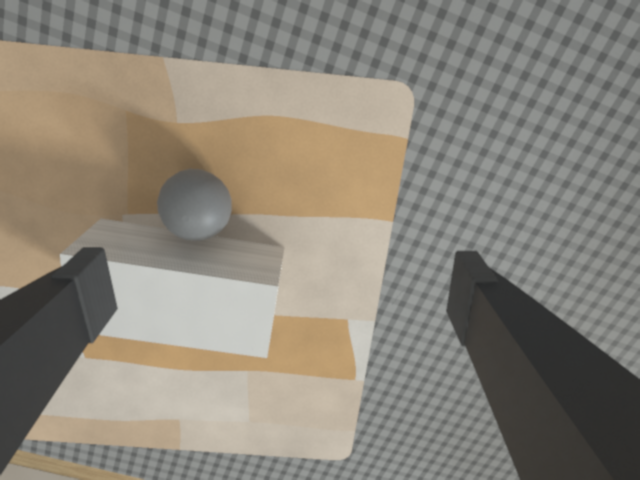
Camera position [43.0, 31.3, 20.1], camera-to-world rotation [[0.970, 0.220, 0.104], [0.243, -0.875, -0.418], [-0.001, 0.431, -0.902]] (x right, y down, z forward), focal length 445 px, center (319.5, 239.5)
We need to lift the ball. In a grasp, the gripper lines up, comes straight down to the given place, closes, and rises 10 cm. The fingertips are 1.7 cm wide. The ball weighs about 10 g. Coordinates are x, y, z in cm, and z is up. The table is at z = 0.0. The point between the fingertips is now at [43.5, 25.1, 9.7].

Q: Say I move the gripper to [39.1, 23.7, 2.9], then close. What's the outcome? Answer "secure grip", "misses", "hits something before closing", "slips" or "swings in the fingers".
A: slips

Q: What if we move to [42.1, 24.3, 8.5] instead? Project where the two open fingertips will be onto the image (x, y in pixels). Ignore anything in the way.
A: [80, 271] and [385, 274]

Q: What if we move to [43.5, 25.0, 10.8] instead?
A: [92, 304] and [460, 307]

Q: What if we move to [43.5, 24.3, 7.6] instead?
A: [139, 266] and [423, 268]

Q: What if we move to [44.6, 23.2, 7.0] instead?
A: [175, 291] and [439, 293]

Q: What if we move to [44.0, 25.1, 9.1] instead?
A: [139, 271] and [460, 274]

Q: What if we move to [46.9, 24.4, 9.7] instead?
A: [233, 323] and [554, 325]

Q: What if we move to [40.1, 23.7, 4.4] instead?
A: [77, 219] and [315, 221]
